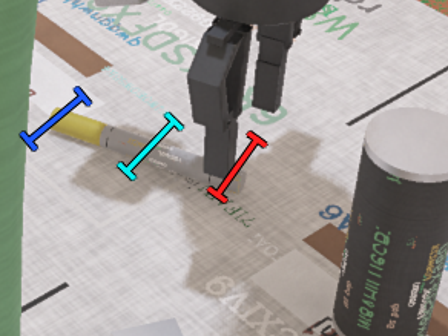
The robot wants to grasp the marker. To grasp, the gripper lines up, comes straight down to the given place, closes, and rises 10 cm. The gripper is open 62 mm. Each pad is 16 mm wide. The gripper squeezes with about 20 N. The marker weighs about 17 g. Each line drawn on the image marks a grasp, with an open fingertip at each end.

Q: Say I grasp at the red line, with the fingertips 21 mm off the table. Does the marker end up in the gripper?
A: No
